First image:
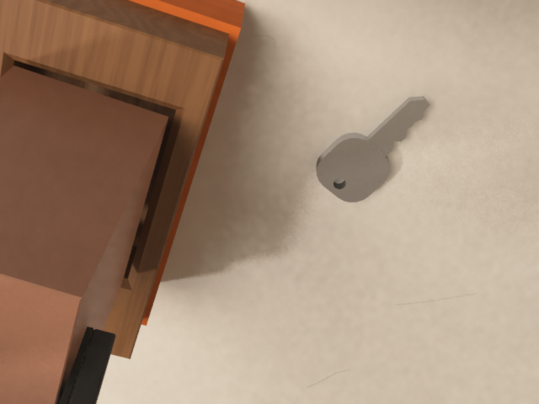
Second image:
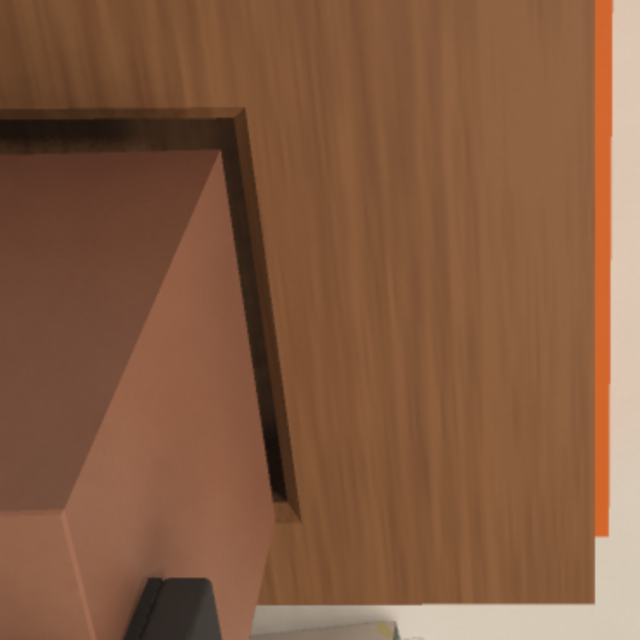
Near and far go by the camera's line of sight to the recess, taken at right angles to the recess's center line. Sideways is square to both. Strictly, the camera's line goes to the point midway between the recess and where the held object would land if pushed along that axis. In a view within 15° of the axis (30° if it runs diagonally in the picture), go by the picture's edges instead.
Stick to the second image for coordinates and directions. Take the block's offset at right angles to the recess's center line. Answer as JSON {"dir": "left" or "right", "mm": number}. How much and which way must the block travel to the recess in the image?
{"dir": "left", "mm": 0.8}
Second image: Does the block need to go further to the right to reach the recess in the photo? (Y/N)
N
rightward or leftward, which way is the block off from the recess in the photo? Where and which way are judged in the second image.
rightward
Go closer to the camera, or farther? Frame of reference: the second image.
Closer.
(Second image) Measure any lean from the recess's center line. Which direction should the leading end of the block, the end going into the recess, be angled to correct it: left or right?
right
